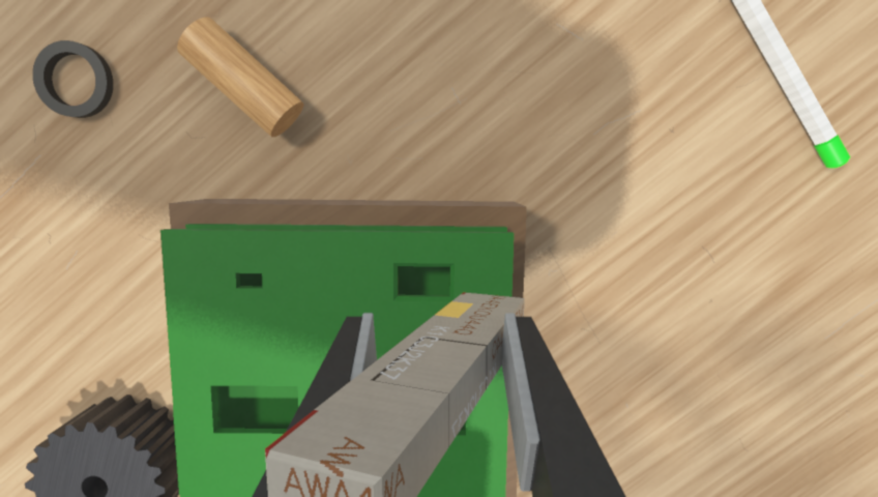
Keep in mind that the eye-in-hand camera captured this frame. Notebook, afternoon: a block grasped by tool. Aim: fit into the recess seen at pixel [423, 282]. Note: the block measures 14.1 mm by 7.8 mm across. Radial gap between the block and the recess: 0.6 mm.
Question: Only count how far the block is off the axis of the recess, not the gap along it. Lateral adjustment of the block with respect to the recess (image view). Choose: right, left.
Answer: Left

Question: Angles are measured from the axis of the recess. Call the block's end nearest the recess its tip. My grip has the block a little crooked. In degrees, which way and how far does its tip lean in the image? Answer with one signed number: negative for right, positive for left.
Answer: -21°

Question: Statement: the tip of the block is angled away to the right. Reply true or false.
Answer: true

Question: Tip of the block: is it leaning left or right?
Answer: Right.

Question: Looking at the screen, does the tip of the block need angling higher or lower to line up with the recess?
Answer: Lower

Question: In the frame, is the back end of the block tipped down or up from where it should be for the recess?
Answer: down
